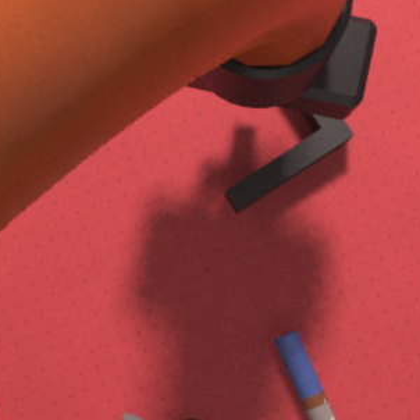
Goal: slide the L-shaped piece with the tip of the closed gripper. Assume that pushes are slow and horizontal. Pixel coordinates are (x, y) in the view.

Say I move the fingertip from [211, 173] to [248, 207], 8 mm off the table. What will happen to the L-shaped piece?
It slides, and turns counterclockwise by about 20° (seen from above).
